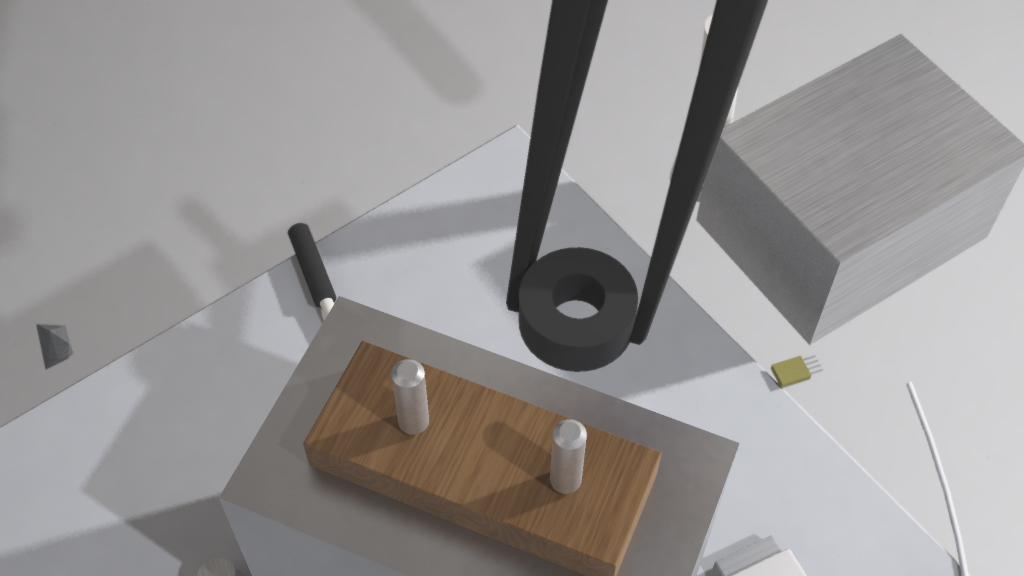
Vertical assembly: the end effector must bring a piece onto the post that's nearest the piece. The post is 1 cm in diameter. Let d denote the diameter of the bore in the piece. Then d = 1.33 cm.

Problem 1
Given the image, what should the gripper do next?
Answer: It's lined up and straight, so push it straight on.
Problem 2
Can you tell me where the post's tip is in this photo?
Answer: [570, 431]
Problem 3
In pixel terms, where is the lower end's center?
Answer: [576, 322]
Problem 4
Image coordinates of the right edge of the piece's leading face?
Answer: [634, 327]
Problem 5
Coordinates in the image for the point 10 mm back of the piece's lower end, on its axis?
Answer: [578, 301]
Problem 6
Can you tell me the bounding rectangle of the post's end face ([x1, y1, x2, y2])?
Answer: [559, 421, 580, 441]
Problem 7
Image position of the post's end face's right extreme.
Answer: [580, 432]
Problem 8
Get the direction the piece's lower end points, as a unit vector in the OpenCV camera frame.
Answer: [-0.01, 0.55, 0.83]
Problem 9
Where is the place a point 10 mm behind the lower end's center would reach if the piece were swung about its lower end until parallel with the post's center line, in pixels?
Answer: [578, 301]
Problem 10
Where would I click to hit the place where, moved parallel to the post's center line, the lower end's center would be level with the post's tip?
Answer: [567, 431]
